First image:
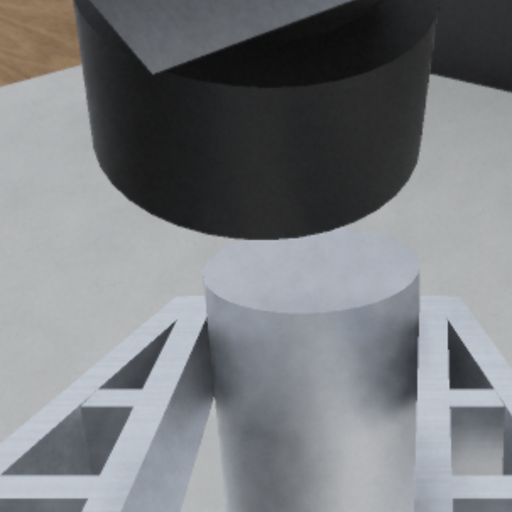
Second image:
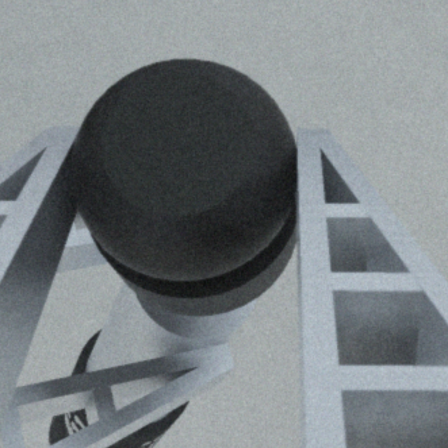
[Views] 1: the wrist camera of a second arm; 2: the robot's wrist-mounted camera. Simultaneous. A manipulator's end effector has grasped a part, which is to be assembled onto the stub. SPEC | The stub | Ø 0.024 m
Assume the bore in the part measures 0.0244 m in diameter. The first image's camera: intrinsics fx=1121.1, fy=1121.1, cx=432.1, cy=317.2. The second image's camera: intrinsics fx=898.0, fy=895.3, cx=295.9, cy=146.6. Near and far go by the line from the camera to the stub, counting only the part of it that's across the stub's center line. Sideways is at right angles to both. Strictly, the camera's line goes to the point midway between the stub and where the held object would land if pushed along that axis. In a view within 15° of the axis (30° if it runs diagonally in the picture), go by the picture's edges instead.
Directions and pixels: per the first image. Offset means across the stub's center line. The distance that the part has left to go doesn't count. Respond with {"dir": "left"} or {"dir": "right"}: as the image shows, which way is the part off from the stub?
{"dir": "left"}

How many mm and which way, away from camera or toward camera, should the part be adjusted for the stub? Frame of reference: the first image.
1.2 mm away from the camera.

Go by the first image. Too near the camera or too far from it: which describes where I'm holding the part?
Too near the camera.

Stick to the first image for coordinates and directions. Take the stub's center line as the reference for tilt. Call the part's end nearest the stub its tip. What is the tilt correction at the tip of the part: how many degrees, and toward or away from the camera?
21° toward the camera

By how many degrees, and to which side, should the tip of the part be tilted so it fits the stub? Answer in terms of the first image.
4° to the right

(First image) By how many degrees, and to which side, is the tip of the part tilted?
4° to the left

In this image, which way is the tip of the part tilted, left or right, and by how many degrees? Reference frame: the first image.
Left, 4 degrees
